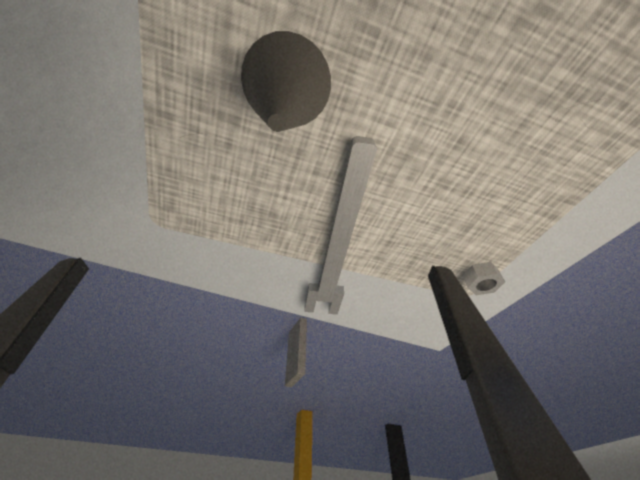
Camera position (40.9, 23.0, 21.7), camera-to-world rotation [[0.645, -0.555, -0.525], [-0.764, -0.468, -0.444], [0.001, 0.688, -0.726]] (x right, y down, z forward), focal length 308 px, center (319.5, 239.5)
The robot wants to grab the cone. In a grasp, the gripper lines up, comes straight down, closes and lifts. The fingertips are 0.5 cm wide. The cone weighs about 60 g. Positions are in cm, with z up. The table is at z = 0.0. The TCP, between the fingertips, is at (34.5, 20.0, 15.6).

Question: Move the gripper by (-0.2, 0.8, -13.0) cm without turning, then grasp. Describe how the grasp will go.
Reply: It's held firmly, and lifts cleanly.
